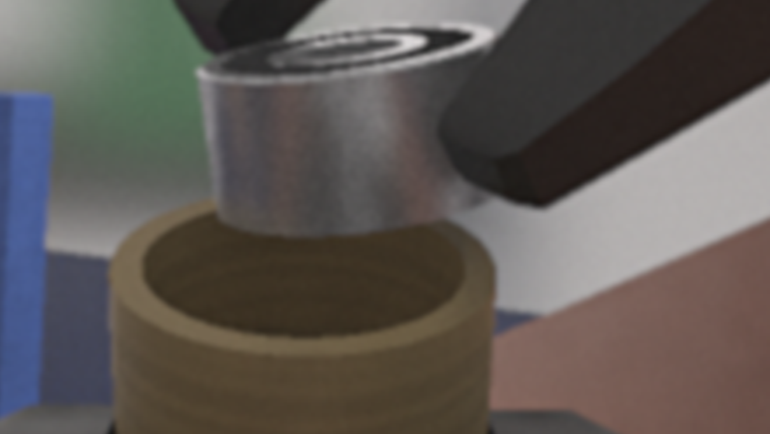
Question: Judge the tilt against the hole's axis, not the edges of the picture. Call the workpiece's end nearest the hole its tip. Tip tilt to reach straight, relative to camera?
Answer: 8° away from the camera.

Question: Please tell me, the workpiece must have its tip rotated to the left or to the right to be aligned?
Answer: To the left.

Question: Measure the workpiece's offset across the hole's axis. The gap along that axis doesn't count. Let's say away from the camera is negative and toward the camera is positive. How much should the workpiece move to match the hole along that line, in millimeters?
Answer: +8.1 mm

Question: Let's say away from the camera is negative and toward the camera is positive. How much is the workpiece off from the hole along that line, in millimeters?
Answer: -8.1 mm

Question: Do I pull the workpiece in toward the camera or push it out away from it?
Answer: Pull it in toward the camera, 8.1 mm.

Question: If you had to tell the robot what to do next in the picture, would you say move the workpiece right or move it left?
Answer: I'd say move it left.

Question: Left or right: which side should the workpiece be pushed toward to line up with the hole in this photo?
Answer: left

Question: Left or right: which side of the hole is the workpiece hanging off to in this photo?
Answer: right
